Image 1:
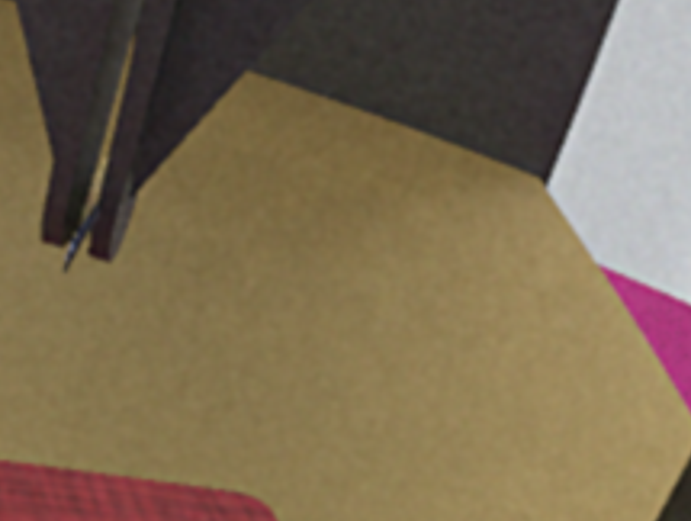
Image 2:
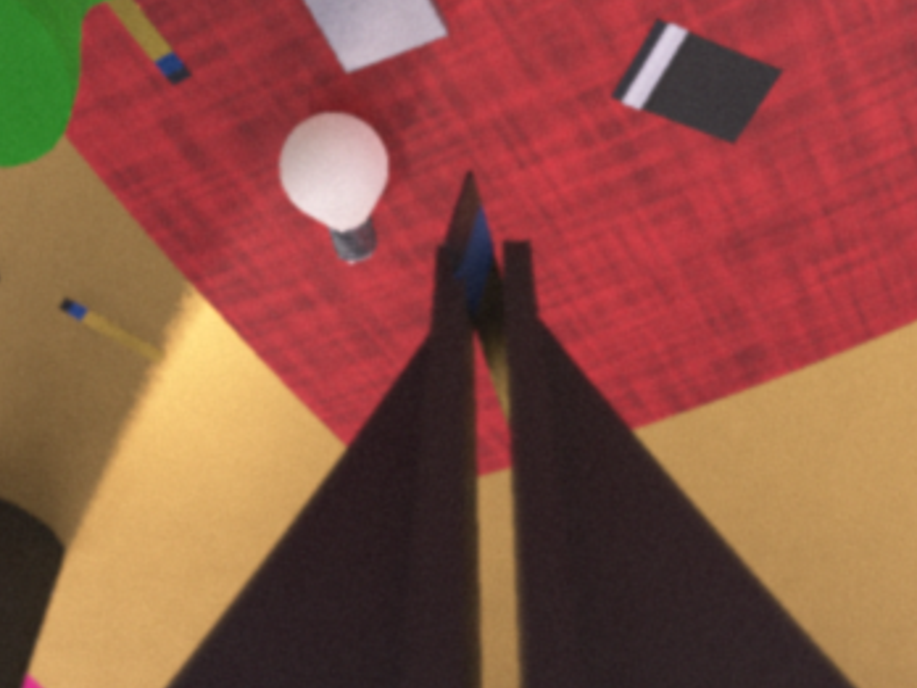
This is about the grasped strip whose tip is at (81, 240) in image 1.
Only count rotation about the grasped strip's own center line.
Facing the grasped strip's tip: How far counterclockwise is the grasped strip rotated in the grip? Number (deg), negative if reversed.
-14.5
